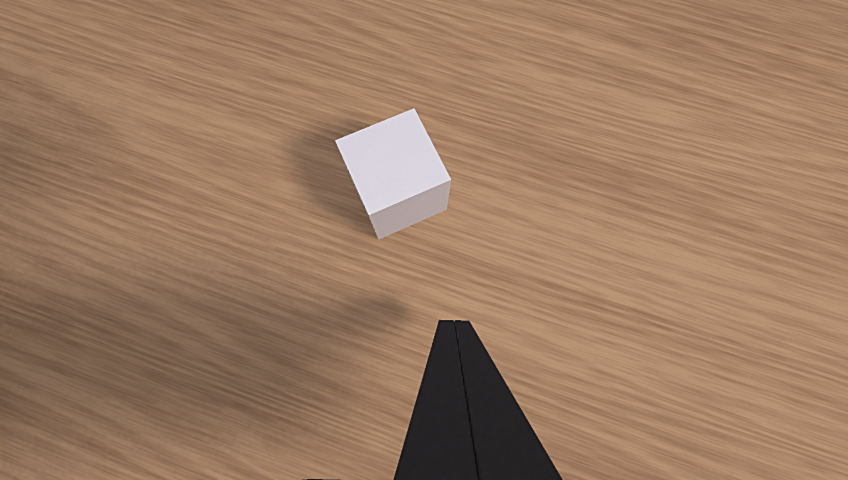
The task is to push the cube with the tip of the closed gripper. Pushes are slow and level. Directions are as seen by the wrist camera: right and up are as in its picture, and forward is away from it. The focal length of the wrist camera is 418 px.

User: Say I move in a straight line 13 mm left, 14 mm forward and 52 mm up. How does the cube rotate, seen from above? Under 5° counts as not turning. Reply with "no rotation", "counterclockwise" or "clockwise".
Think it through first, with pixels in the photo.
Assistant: The push goes from [453, 329] to [418, 191].
In the photo, it goes mostly up.
The center of mass is at [395, 177]. Projected to the push's height, it's at [394, 170].
The push's line passes right of the center of mass.
Pushing up, right of the center of mass, turns it counterclockwise.
Answer: counterclockwise

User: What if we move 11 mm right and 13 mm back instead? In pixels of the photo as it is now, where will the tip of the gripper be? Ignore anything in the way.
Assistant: [490, 338]

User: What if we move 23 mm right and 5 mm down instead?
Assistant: [516, 345]
